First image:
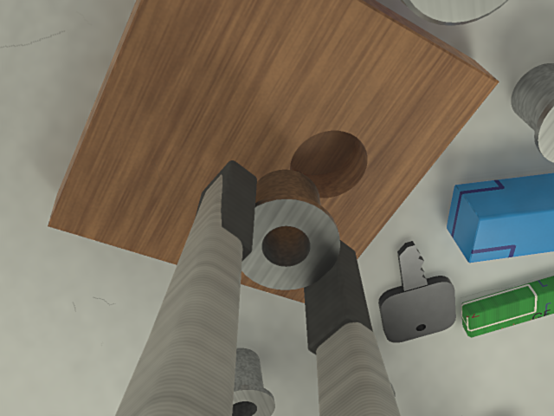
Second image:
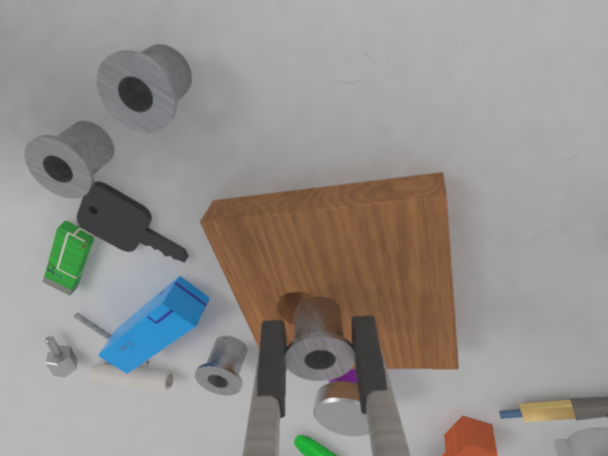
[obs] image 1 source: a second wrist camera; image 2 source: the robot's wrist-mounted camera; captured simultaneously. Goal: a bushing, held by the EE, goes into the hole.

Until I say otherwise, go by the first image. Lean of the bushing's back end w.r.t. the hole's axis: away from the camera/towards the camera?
towards

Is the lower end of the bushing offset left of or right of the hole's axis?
left

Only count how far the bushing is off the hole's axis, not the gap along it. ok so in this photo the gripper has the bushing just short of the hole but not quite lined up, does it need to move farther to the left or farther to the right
farther to the right

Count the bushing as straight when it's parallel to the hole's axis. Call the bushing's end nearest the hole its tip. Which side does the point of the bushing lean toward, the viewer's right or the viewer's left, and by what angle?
The viewer's right, 6°

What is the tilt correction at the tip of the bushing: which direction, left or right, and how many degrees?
Left, 6°
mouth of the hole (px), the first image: (328, 165)
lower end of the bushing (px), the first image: (284, 201)
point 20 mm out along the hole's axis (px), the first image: (348, 210)
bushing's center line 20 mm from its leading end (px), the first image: (286, 245)
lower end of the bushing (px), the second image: (317, 312)
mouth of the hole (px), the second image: (301, 310)
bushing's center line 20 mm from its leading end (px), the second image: (320, 358)
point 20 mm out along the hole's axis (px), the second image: (292, 350)
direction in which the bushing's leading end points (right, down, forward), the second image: [-0.02, -0.60, 0.80]
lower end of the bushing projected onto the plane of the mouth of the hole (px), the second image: (321, 293)
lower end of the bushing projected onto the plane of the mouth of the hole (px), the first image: (278, 178)

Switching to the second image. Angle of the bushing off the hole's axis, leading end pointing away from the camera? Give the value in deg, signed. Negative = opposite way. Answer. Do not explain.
2
